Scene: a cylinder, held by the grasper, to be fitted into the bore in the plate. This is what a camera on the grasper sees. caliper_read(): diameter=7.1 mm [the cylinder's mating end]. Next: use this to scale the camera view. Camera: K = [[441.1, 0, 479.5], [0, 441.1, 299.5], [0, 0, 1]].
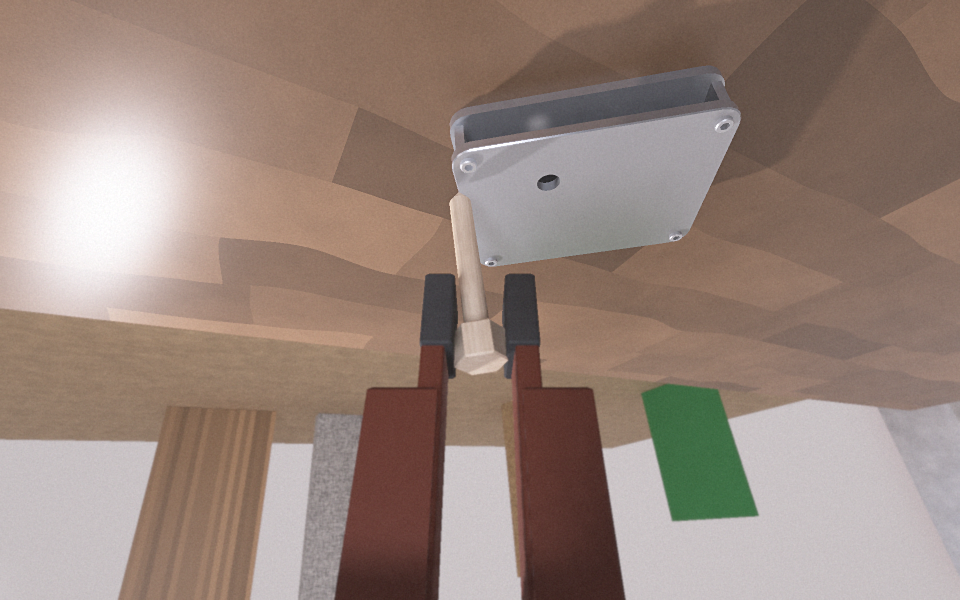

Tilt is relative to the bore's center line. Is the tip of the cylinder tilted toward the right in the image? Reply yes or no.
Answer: no
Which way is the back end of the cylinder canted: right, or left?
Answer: It's canted right.
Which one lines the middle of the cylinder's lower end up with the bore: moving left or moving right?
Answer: Right
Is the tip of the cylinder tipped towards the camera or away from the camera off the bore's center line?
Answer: Away
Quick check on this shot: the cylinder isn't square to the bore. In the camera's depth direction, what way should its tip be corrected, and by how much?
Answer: Toward the camera, 5°
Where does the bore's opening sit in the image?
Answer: (548,182)
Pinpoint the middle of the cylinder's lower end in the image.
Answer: (459,194)
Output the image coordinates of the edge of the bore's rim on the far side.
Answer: (548,190)
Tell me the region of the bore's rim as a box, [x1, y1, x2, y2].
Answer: [536, 174, 560, 190]
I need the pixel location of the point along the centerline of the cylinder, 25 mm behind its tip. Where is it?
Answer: (467,252)
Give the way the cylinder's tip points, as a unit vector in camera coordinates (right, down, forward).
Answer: [-0.12, -0.84, 0.53]
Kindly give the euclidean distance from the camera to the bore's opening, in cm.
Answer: 15.5 cm
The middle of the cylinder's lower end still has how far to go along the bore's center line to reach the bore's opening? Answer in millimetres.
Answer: 3 mm
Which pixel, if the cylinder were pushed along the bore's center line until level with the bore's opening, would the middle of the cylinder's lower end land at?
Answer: (458,188)
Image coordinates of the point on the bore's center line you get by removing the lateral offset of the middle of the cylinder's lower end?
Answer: (549,188)
